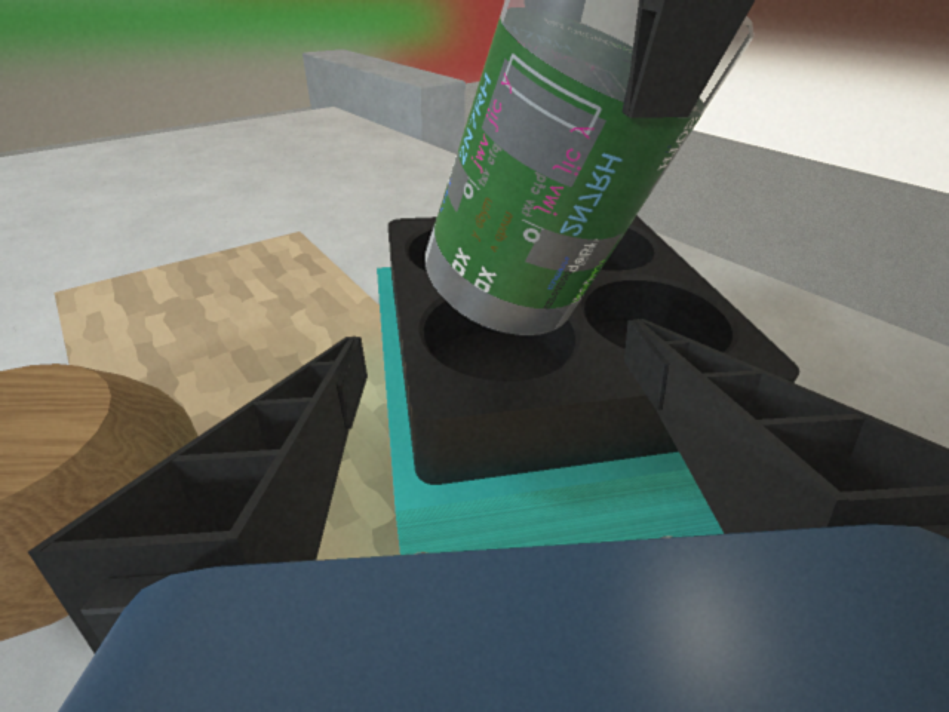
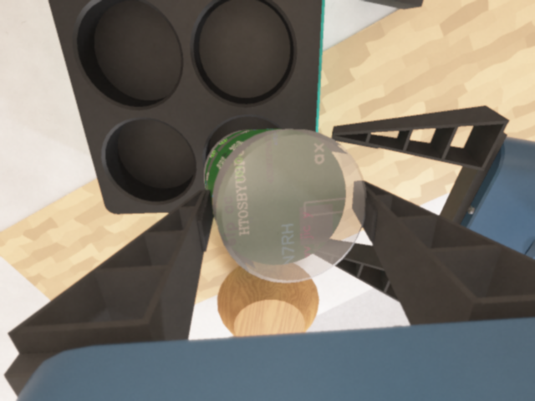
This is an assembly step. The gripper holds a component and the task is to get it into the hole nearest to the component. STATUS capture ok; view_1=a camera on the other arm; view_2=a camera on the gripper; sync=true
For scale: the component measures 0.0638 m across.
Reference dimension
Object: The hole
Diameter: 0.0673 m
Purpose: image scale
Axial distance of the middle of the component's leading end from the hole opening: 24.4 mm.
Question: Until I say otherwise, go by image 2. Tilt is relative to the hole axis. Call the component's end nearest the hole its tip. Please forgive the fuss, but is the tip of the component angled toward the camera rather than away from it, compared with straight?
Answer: No
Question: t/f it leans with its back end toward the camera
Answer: true
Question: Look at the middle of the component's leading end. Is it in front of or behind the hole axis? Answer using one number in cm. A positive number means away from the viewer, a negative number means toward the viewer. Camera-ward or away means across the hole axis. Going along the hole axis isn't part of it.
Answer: 0.19
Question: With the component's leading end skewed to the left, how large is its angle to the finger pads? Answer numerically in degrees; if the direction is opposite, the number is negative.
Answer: 12
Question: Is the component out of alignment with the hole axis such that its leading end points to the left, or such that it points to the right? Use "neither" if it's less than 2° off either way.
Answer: left
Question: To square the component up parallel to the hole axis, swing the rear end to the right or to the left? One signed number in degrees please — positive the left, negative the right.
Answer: 10
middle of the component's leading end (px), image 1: (499, 279)
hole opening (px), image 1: (499, 326)
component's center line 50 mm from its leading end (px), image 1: (551, 170)
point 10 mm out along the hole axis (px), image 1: (501, 307)
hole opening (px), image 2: (249, 160)
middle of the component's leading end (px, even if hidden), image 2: (249, 175)
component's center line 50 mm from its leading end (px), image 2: (265, 187)
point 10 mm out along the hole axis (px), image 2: (248, 165)
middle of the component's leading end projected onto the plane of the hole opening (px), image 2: (249, 163)
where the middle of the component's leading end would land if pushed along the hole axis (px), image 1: (495, 327)
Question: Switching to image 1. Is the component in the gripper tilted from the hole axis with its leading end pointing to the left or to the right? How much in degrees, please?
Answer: left, 17°
